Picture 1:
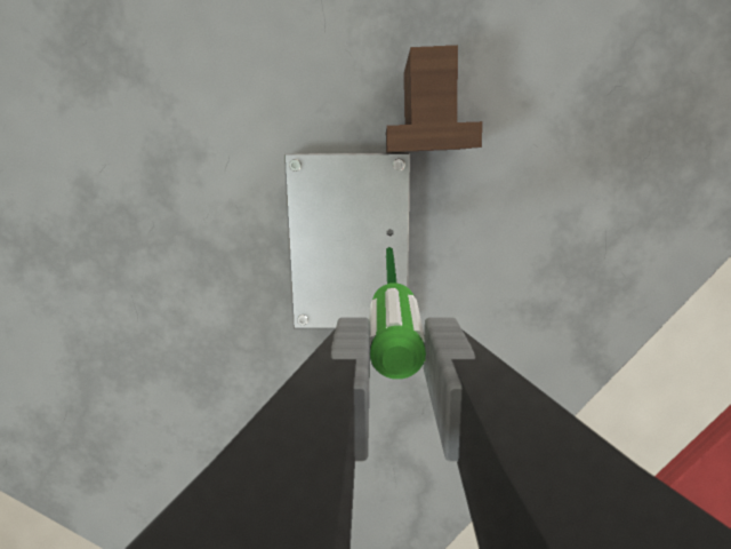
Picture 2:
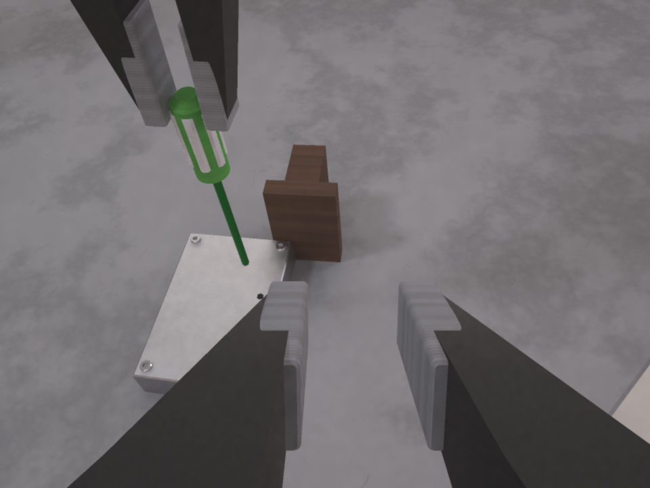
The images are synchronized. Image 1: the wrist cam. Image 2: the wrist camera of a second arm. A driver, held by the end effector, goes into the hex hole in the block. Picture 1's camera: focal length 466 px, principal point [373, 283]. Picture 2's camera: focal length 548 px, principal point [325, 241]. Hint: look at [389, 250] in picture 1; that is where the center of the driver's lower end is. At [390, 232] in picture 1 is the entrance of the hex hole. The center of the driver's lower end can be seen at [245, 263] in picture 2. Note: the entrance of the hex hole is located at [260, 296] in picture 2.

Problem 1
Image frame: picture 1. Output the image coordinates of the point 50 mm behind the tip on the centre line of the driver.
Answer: [392, 286]

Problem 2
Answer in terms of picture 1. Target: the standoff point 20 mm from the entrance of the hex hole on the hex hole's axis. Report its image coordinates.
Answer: [390, 239]

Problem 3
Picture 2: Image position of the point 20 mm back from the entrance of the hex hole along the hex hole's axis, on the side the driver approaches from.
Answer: [253, 274]

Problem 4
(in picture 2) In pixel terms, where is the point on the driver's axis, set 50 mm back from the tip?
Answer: [222, 196]

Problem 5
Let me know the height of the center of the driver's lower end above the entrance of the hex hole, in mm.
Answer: 33.2 mm

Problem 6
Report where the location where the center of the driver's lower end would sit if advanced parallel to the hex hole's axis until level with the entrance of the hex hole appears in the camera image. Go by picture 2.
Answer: [257, 300]

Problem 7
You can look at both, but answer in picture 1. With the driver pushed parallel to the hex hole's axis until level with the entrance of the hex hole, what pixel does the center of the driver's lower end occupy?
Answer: [388, 237]

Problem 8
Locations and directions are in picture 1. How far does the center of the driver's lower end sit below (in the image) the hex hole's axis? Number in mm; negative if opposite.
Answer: 2.7

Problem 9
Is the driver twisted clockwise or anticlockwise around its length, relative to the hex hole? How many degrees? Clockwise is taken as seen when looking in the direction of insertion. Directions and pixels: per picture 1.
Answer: Can't tell exactly from this view: probably between 9 degrees clockwise and 30 degrees anticlockwise. A closer look or another angle would help.

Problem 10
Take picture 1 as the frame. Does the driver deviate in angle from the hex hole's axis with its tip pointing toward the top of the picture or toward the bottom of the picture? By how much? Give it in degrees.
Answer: Up, 3 degrees

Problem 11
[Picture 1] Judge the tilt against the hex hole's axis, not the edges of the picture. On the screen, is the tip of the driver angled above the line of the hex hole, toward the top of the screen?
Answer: Yes

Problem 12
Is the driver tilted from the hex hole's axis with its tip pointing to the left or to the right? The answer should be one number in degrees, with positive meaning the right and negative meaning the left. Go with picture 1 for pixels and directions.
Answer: 0

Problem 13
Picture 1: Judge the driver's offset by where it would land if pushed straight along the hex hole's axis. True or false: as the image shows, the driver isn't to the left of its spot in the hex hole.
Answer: False

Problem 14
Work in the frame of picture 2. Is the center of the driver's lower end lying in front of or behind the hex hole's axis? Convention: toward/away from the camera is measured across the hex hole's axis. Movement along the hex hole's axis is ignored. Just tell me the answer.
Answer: In front

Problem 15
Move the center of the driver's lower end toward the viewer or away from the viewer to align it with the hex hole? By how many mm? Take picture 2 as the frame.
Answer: Away, 2.0 mm
